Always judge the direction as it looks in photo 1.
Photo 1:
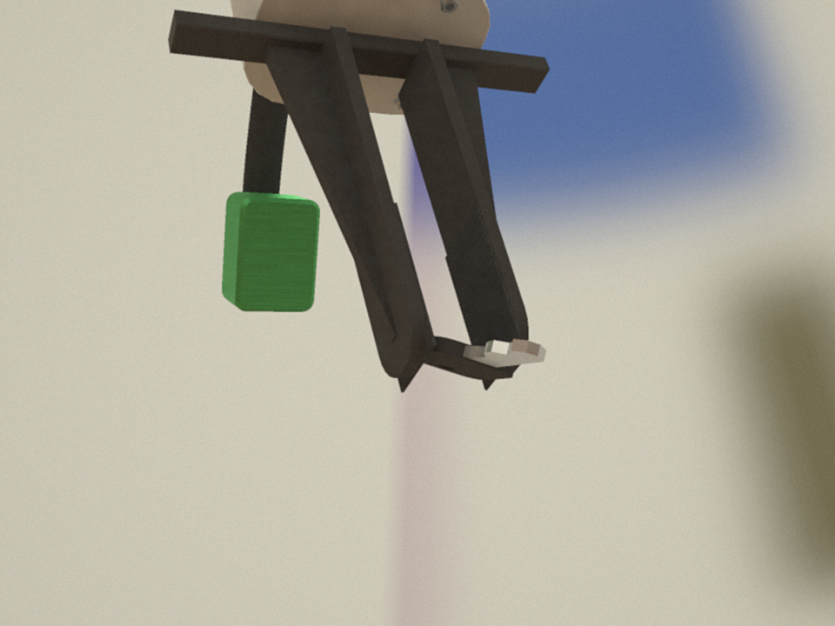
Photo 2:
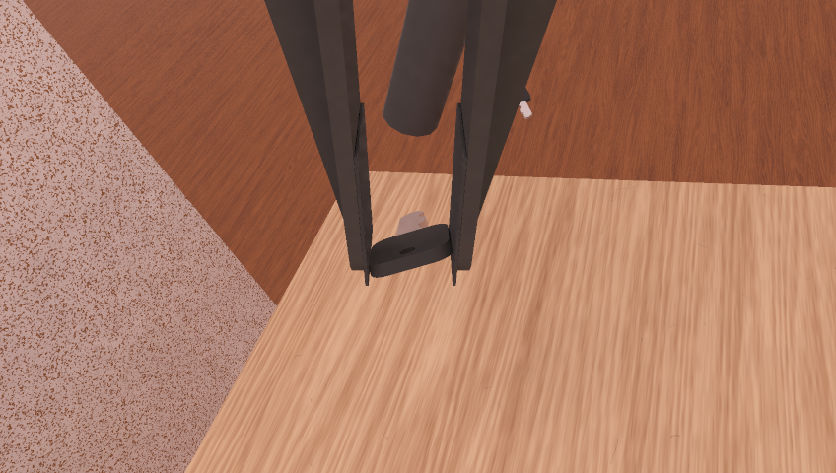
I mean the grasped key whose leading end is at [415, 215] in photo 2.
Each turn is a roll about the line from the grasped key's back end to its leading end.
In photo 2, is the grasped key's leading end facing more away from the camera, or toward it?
Away

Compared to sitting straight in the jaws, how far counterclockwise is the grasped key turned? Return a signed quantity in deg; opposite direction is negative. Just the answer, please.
-18

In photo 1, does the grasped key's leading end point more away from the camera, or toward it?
Toward

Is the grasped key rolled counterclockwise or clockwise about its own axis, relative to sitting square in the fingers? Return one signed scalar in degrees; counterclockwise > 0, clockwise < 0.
-18
